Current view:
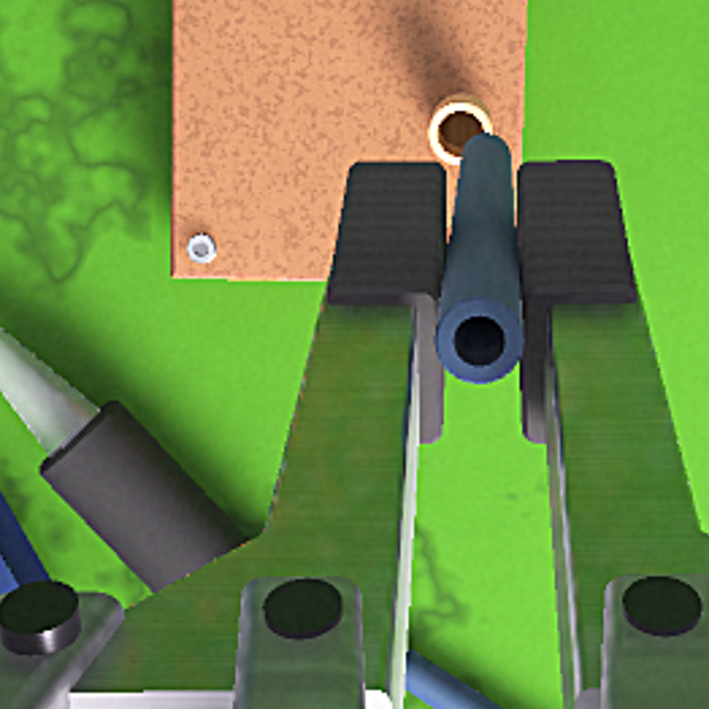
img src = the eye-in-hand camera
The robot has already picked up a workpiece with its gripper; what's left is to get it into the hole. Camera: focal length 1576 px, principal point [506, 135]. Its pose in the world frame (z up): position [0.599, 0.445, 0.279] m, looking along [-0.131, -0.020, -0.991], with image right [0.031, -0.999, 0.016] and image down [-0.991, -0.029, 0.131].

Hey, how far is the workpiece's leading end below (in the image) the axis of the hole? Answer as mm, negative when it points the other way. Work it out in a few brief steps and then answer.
Leading end at [486, 157], hole at [460, 134]
Gap along the axis ≈ 42.2 mm
Pushed straight in, it lands at [485, 119]
Its miss has a component of 15.2 px toward the top of the picture
Scale that way ≈ 6.25 px/mm
Offset = 15.2 / 6.25 = 2.4 mm
So: -2.4
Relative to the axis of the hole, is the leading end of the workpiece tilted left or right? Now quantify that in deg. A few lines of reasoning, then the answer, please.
Leading end at [486, 157]
50 mm back along its center line: [483, 229]
If it were straight, that would be at [487, 229]
The difference has a component of 4.3 px left
At about 9.93 px/mm, that's 4.3 / 9.93 = 0.4 mm
Its rear end leans asin(0.4 / 50) = 0° that way
So: 0°
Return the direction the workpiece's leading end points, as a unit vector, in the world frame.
[0.00, -0.01, -1.00]
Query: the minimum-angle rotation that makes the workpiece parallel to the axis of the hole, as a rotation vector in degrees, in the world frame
[0, 0, 0]
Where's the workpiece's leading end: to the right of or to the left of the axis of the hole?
Right
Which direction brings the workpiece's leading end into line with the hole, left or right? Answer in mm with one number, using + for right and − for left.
-3.9
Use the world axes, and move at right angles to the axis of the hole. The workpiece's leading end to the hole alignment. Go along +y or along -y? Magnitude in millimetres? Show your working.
Move right ≈ -3.9 mm, along [0.03, -1.00, 0.00]
Move toward the bottom of the picture ≈ 2.4 mm, along [-1.00, -0.03, 0.00]
y: -3.9 × -1.0 + 2.4 × -0.03 = 3.8 mm
So: 3.8 mm +y
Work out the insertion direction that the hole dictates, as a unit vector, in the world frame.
[0.00, 0.00, -1.00]
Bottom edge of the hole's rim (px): [460, 157]
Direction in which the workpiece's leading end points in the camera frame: [-0.01, -0.13, 0.99]
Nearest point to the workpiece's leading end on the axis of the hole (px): [456, 175]
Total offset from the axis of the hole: 4.6 mm
